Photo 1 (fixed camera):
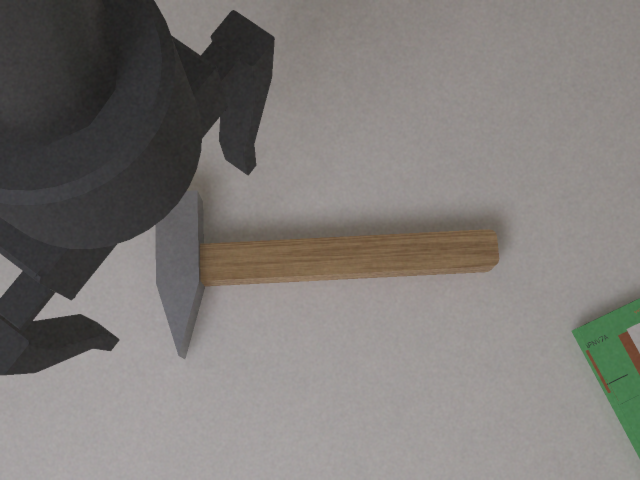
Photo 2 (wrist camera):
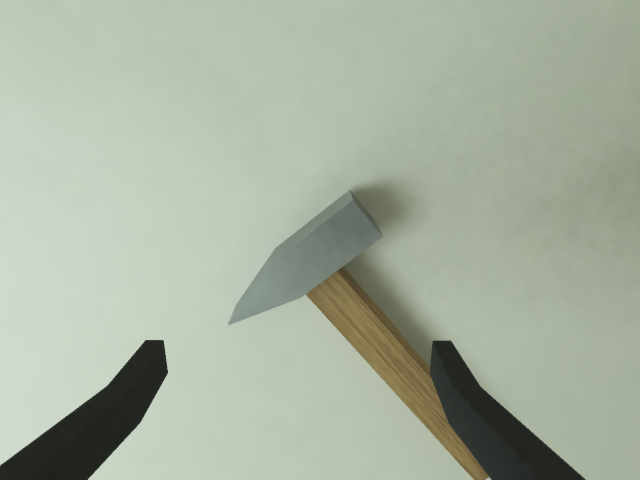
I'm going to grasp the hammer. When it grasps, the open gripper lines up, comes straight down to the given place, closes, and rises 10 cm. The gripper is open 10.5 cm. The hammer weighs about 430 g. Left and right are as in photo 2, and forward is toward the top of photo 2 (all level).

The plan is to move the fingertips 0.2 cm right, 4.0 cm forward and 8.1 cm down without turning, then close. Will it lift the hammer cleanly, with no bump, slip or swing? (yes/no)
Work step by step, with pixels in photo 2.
Open fingertips: (211, 208) and (405, 208)
Their height above the table: 1.0 cm
Way in: clear.
The fingers overlap it by 1.5 cm from their tips.
They meet a corner or a slope.
That's too steep for friction to hold.
Answer: no

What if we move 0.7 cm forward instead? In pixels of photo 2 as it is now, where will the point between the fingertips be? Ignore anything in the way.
(299, 342)

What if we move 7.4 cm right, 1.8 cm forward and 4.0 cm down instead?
(461, 277)

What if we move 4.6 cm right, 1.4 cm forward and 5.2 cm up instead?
(455, 424)
